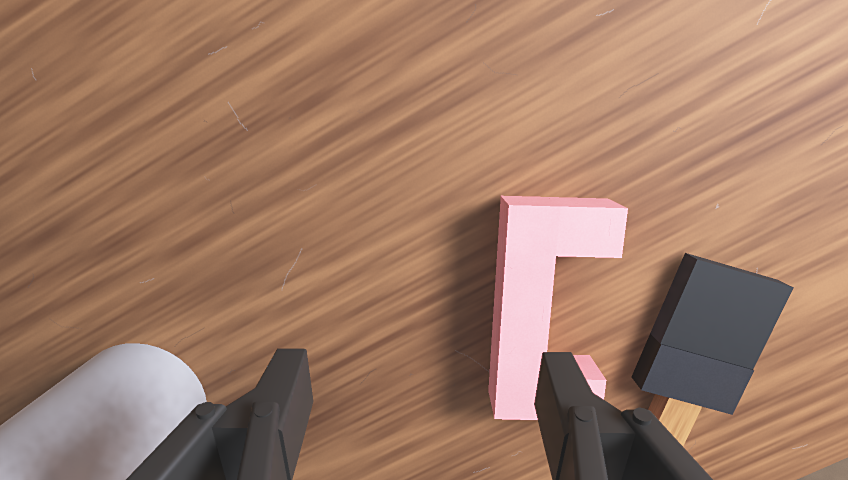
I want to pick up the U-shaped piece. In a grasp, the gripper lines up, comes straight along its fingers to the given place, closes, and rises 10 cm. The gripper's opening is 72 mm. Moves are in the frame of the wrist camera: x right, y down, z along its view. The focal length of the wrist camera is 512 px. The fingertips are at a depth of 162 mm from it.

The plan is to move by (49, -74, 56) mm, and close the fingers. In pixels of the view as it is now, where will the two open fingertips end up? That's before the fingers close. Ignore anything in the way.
(453, 168) and (623, 170)

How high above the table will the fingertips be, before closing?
26 mm

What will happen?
The fingers miss it, and close on air.
